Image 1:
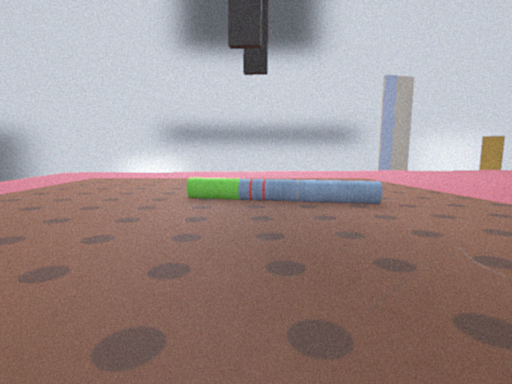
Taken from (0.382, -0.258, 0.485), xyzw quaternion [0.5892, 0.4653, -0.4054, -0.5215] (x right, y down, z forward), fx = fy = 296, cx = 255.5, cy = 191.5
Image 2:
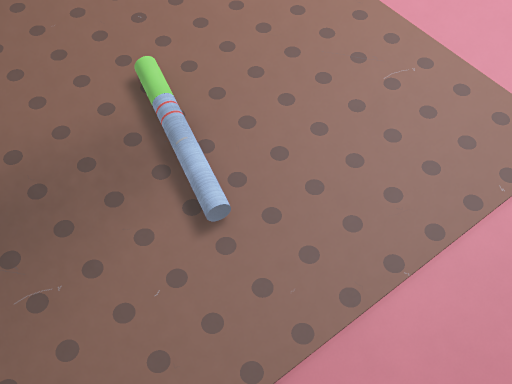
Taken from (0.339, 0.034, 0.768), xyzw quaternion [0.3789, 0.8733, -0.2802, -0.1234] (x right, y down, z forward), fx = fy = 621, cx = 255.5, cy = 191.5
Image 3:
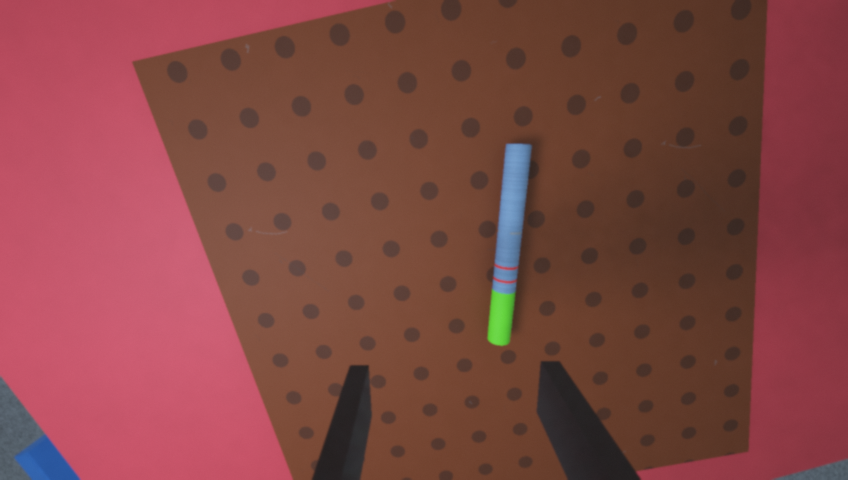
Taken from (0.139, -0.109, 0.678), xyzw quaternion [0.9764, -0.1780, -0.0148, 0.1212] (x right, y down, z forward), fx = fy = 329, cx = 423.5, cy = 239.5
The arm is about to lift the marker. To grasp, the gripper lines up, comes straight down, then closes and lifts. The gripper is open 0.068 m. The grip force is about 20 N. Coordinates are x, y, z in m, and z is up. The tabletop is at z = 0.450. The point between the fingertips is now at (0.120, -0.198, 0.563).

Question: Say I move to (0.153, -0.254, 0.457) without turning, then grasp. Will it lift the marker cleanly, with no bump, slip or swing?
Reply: Yes.

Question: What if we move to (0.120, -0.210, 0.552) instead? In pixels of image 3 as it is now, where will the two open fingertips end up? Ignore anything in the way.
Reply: (384, 393) and (536, 390)

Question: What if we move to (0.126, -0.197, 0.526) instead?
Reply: (390, 335) and (522, 332)

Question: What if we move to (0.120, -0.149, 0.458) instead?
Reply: (364, 225) and (464, 223)

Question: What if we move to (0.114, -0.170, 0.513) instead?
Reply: (352, 285) and (479, 283)

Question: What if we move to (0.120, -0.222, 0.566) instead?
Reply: (391, 440) and (555, 437)

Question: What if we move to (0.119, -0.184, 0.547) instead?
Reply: (362, 337) and (514, 334)

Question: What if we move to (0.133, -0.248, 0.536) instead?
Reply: (437, 423) and (568, 420)

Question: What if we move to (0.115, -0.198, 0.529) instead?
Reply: (370, 346) and (504, 344)
